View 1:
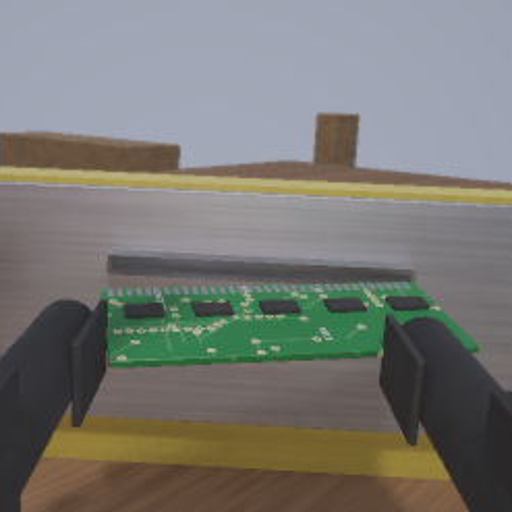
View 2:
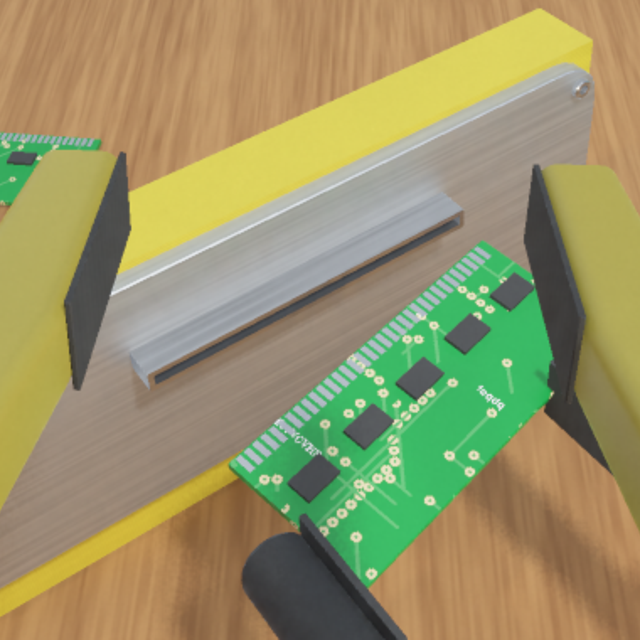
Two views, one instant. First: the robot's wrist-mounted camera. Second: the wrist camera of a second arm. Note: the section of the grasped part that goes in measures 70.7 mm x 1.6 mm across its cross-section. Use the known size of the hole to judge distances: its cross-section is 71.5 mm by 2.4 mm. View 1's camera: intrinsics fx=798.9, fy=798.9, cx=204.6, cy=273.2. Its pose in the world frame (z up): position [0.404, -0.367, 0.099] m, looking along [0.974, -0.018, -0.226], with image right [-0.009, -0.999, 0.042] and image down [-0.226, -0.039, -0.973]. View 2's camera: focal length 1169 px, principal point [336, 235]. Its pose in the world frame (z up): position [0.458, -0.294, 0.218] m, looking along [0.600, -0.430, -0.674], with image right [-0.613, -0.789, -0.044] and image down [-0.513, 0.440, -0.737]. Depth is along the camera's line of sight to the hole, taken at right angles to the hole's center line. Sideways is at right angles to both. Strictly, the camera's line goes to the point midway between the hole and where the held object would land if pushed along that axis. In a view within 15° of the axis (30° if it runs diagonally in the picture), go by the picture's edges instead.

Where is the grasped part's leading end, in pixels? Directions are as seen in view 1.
[261, 288]
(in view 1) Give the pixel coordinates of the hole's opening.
[260, 272]
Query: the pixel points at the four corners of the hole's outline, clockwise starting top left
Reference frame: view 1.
[115, 260], [407, 274], [406, 284], [114, 269]
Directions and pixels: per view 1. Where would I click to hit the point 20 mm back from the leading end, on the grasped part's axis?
[285, 329]
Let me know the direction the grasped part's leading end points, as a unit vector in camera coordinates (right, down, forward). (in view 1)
[-0.17, -0.39, 0.91]
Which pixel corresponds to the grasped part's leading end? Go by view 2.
[365, 344]
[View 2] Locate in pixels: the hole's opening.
[316, 295]
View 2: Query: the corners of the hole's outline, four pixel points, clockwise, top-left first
[157, 374], [457, 217], [456, 225], [158, 383]
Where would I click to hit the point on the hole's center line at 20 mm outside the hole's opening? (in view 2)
[378, 357]
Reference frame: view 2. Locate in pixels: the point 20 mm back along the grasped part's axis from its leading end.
[448, 409]
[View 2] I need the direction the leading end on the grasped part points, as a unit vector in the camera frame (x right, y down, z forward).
[-0.74, -0.55, 0.40]
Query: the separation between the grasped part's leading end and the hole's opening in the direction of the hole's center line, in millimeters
16.1
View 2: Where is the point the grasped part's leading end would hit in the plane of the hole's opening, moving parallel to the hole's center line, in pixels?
[316, 295]
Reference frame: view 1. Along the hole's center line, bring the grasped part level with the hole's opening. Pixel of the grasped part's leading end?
[259, 272]
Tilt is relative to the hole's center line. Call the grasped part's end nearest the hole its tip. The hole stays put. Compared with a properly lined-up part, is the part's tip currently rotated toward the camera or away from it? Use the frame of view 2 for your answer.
The tip is rotated 14° toward the camera.
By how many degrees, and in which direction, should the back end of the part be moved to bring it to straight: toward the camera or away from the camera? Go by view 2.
14°, toward the camera
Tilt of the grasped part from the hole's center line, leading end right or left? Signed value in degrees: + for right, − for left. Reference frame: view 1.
-12
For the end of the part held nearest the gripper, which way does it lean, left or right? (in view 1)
right
